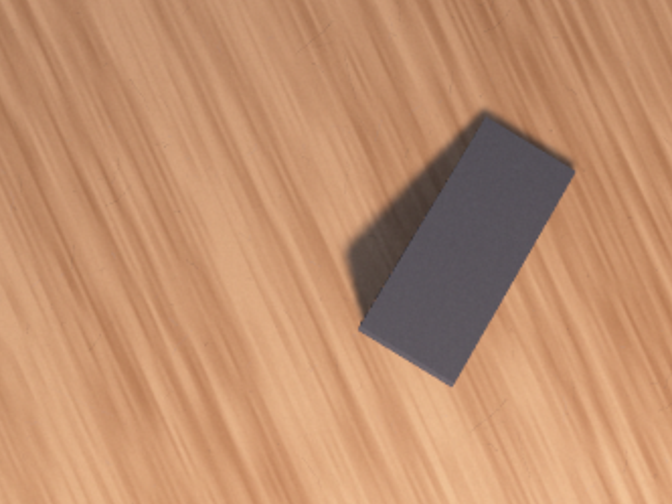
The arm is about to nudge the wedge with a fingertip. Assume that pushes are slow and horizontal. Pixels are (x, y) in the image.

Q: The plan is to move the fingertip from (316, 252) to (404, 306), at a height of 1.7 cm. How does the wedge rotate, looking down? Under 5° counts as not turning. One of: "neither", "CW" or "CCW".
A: CCW

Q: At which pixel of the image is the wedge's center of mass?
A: (452, 274)

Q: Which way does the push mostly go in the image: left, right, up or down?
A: right
